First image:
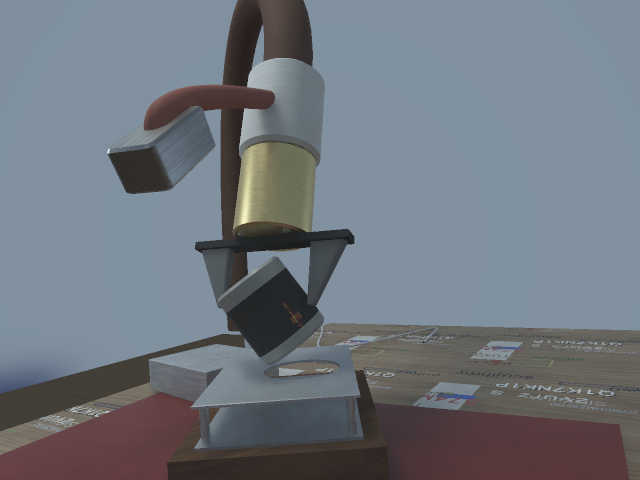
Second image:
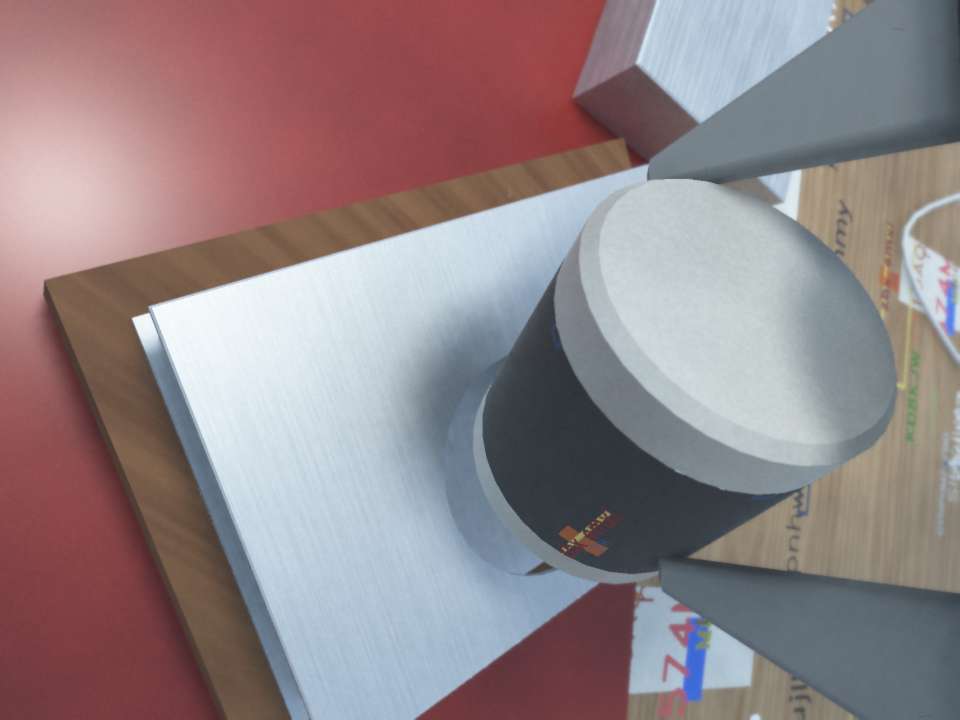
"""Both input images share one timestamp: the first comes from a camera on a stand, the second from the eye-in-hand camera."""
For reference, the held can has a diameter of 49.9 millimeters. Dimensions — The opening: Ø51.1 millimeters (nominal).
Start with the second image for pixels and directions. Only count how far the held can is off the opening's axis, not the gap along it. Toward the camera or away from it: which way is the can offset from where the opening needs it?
Toward
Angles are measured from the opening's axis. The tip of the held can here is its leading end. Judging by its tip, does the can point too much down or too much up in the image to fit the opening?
down
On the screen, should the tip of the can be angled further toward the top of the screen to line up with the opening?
Yes
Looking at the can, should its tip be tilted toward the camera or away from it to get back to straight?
toward
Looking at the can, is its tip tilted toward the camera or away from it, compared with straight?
away
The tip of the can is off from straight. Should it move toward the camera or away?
toward
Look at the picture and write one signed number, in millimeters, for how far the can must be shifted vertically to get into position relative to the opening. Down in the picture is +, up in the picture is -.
+1 mm
